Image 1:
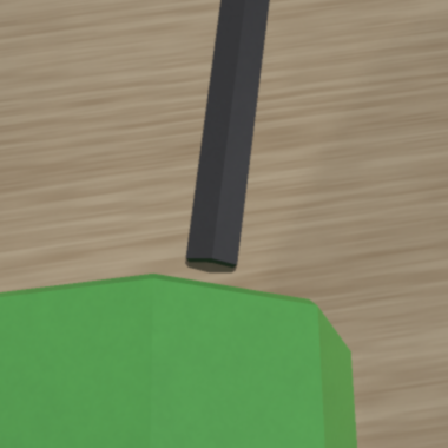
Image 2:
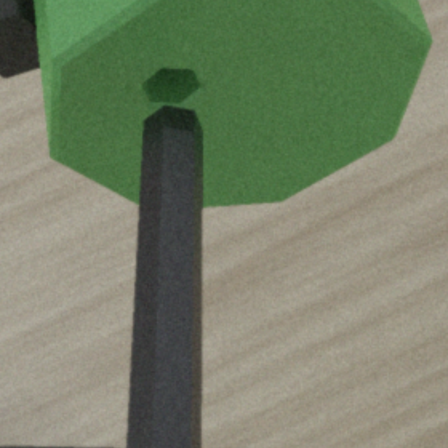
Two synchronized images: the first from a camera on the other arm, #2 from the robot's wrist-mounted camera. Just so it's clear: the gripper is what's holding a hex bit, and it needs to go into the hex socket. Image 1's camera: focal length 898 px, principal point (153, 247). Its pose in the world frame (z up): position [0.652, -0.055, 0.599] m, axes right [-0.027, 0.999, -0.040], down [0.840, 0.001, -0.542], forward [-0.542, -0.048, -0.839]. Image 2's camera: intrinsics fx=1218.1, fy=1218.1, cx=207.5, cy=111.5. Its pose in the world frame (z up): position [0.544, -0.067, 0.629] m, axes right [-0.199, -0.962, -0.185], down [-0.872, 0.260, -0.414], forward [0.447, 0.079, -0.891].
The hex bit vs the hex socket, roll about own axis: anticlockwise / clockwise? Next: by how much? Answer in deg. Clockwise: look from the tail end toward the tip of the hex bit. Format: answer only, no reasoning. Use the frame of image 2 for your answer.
clockwise, 1 degree

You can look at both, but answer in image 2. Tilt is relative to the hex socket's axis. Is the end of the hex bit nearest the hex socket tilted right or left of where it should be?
right

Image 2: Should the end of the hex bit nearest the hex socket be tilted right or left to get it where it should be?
left

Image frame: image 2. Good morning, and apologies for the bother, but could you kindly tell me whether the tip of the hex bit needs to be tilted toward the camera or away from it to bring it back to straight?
Toward

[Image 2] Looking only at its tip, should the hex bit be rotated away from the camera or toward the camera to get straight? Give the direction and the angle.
Toward the camera, 8°

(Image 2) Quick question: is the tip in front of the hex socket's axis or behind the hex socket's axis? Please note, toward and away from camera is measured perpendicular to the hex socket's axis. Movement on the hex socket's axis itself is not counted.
in front

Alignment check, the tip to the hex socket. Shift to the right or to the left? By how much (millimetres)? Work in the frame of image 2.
right, 0.5 mm
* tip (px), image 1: (210, 267)
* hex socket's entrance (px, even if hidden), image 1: (207, 324)
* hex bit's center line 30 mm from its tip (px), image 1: (243, 14)
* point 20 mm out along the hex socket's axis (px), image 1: (207, 158)
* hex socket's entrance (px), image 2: (171, 89)
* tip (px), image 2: (173, 123)
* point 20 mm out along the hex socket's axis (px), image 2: (201, 245)
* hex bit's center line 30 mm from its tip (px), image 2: (166, 369)
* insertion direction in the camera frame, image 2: [-0.16, -0.78, 0.60]
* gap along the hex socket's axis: 5.8 mm
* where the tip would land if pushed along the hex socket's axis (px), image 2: (165, 80)
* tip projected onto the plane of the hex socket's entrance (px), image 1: (210, 319)
